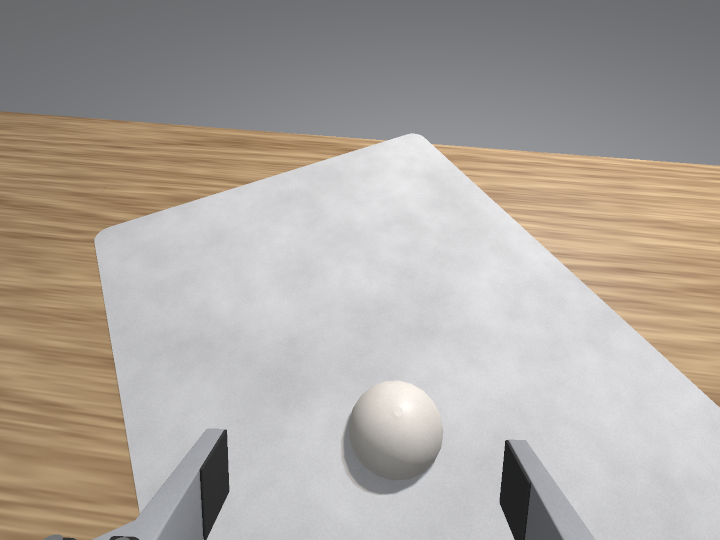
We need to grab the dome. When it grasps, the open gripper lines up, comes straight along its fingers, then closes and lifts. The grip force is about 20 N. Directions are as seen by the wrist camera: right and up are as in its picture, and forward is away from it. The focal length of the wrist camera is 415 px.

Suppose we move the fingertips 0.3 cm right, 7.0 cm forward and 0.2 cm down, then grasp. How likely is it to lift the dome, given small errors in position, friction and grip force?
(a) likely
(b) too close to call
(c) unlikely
a
